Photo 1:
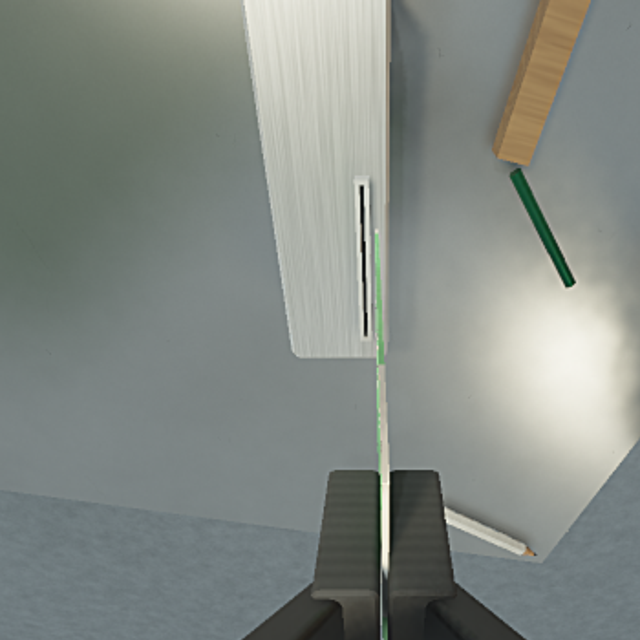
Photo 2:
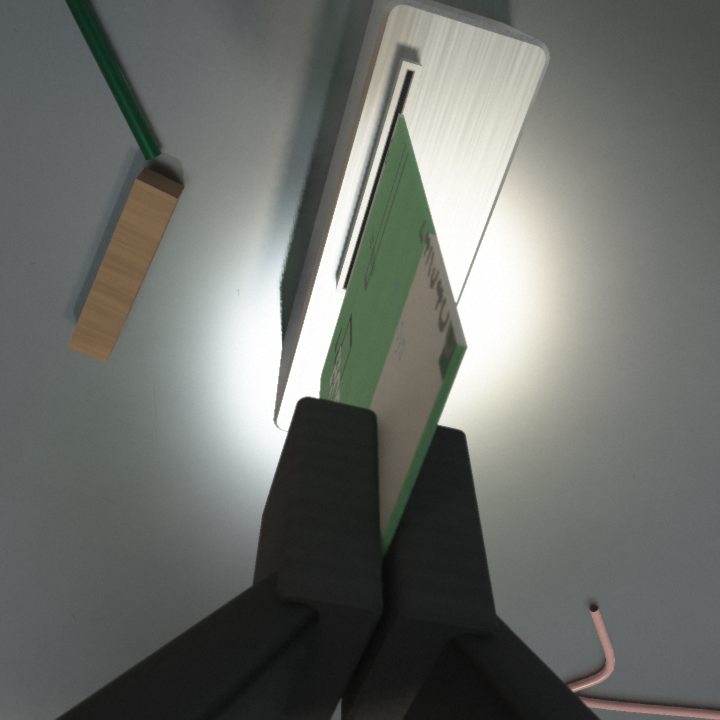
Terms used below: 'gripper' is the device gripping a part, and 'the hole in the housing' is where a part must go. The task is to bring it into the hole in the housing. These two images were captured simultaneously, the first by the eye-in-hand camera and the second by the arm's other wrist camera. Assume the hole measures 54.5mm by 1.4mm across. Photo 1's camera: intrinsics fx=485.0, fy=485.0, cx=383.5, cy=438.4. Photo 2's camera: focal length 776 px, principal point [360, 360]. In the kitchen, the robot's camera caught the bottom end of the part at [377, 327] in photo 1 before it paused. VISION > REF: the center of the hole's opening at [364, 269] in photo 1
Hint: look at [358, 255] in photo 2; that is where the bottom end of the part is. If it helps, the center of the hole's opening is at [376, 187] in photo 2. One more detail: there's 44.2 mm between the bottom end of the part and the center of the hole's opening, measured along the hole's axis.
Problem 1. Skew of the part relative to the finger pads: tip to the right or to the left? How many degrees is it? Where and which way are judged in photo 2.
Right, 1°
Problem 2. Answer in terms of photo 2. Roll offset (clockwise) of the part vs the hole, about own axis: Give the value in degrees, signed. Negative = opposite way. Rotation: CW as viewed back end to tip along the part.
0
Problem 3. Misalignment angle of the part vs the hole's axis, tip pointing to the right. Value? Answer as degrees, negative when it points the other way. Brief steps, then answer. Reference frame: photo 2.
Tip at [358, 255]
50 mm back along its center line: [360, 393]
If it were straight, that would be at [370, 391]
The difference has a component of 10.1 px to the left
At about 7.58 px/mm, that's 10.1 / 7.58 = 1.3 mm
Its back end leans asin(1.3 / 50) = 1° that way, so its tip points to the right
Answer: 1
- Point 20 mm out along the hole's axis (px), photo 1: [362, 295]
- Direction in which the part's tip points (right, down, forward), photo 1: [-0.02, -0.66, 0.75]
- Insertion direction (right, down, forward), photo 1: [0.00, -0.67, 0.74]
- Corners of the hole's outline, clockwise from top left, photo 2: [406, 74], [412, 76], [349, 286], [344, 285]
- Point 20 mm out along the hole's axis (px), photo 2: [381, 213]
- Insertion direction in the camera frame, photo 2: [-0.03, -0.48, 0.88]
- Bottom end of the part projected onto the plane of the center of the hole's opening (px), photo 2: [352, 189]
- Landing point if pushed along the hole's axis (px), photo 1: [378, 264]
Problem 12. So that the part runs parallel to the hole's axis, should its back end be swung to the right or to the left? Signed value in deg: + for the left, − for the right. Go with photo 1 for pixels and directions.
1
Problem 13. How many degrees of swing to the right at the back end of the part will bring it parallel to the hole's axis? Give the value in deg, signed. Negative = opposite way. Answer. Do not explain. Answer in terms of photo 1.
-1
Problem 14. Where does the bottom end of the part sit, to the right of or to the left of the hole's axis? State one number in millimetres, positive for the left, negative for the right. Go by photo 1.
-5.2
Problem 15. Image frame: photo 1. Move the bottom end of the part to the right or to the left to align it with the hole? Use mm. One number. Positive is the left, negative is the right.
5.2
